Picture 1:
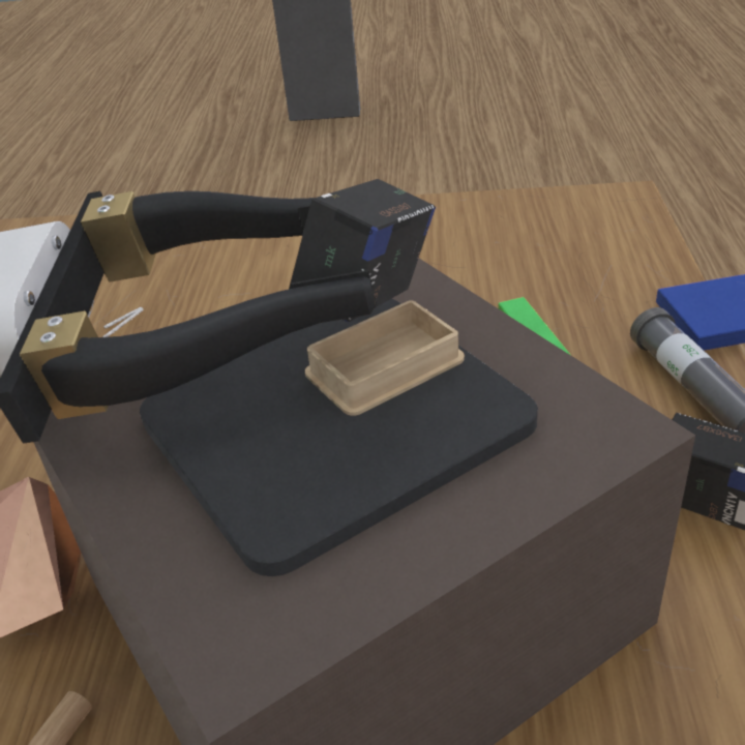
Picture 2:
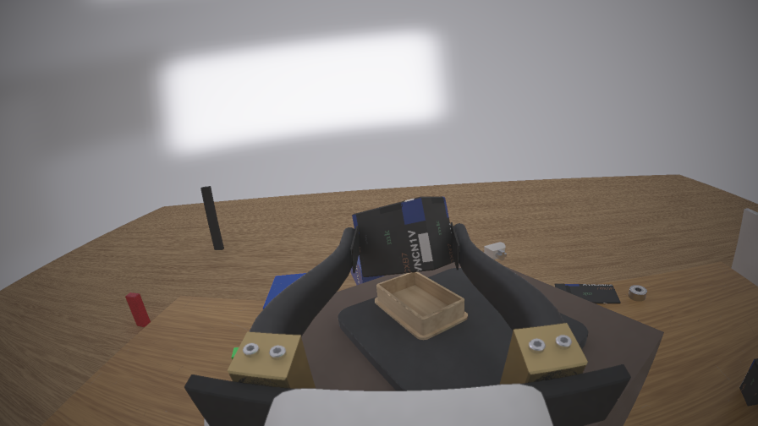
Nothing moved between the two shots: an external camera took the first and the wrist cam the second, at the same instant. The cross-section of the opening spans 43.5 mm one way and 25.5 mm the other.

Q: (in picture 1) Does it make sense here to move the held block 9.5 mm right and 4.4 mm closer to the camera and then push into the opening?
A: Not yet. Swing the held block's tail end 21° left and 6° closer to the camera, pivoting on its lower end. Roll it 25° clockwise, as seen from its tail end. Then make that move, and push it straight in.

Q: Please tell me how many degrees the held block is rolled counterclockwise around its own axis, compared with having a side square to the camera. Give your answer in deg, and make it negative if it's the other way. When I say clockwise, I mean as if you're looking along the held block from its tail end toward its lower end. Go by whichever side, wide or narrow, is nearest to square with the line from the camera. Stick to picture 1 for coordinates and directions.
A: -24

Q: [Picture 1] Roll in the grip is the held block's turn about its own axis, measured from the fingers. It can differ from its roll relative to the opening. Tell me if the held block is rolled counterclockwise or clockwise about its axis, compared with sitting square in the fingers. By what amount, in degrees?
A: 34° clockwise
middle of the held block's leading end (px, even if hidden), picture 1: (350, 291)
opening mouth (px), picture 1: (382, 339)
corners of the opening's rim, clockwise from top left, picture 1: (311, 347), (410, 302), (453, 332), (350, 381)
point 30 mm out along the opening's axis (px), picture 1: (376, 266)
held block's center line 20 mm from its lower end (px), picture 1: (366, 238)
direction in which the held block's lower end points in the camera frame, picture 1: [-0.27, 0.83, 0.49]
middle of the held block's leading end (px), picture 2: (409, 270)
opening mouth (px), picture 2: (418, 291)
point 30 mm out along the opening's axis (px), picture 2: (415, 241)
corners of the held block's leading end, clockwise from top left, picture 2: (364, 277), (390, 269), (455, 261), (433, 270)
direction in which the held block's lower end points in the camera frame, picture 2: [0.17, 0.98, -0.09]
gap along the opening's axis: 18.6 mm
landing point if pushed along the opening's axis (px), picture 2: (411, 301)
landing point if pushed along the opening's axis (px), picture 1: (355, 335)
